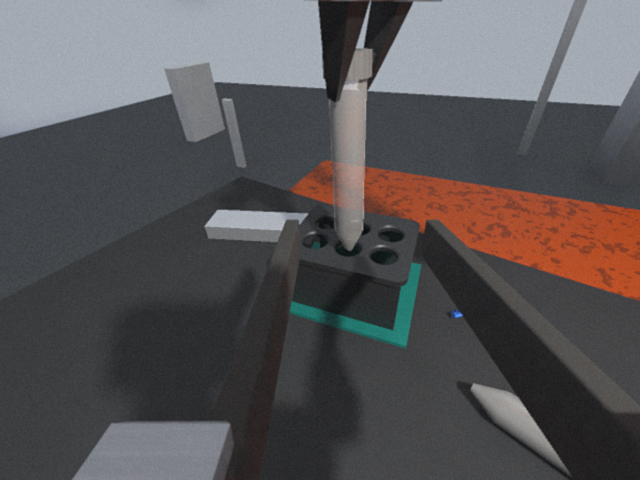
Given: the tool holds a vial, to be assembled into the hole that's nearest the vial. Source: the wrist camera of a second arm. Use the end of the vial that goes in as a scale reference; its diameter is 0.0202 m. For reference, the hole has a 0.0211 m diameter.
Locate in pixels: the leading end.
(349, 248)
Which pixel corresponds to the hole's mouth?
(348, 246)
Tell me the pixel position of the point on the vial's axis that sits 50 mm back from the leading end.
(348, 188)
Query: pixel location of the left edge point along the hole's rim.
(334, 246)
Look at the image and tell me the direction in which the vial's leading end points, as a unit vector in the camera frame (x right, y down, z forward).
[0.05, 0.80, 0.59]
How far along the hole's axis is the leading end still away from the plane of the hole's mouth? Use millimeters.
6.4 mm
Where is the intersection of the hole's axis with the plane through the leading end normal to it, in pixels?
(348, 240)
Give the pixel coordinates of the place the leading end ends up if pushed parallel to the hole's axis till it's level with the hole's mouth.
(348, 254)
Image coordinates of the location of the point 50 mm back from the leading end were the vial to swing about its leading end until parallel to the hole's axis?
(350, 188)
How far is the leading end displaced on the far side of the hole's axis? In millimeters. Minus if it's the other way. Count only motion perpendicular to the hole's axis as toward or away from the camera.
-9.5
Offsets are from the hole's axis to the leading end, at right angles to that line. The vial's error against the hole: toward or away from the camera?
Toward
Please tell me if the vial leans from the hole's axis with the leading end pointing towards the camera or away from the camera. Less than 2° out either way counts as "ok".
ok
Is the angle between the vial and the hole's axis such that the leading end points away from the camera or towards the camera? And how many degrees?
towards, 1°
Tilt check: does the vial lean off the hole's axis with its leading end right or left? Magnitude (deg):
right, 1°
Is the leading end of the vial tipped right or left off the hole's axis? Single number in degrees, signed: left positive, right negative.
-1
